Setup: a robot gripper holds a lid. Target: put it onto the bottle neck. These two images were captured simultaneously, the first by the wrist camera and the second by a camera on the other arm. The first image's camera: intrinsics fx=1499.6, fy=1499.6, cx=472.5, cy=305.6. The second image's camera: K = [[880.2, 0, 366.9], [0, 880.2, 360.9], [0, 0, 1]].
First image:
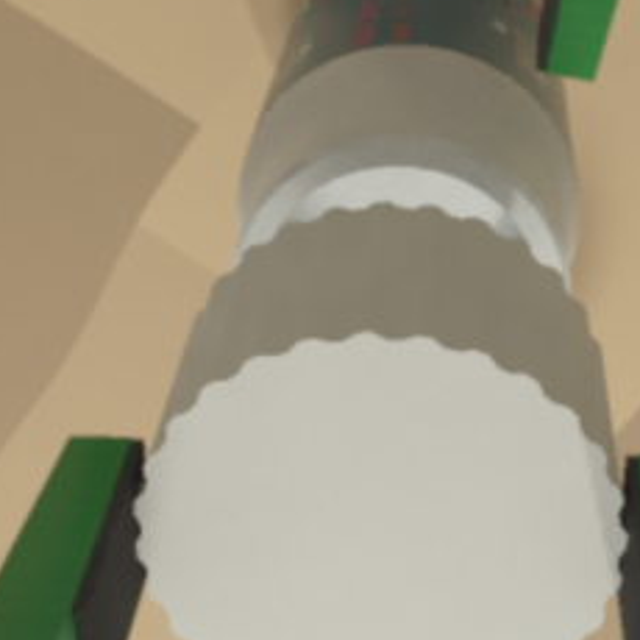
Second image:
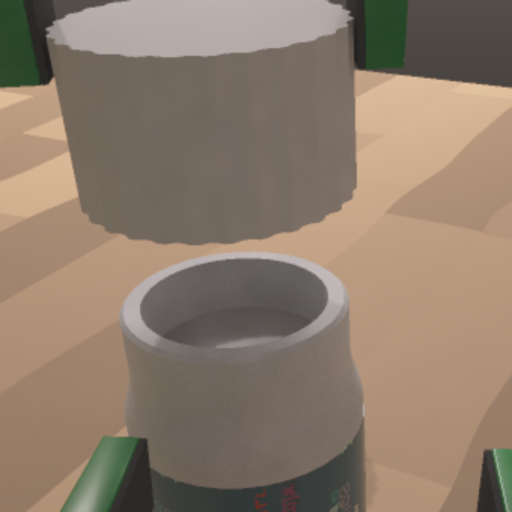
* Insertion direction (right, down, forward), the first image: [0.01, -0.48, 0.88]
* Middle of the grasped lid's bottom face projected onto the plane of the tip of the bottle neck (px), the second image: [232, 297]
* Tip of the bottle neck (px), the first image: [400, 295]
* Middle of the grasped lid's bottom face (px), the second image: [220, 187]
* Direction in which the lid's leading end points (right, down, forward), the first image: [0.00, -0.48, 0.88]
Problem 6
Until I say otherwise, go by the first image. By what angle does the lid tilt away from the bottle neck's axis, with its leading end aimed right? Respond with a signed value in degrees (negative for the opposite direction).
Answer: 0
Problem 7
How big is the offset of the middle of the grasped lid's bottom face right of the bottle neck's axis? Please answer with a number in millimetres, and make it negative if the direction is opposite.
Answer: 1
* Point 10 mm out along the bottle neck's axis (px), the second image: [230, 255]
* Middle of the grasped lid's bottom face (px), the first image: [394, 392]
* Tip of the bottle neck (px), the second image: [235, 299]
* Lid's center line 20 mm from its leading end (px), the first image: [386, 485]
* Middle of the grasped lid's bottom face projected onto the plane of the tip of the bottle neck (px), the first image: [403, 299]
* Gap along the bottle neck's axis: 24 mm
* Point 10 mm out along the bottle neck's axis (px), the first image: [396, 330]
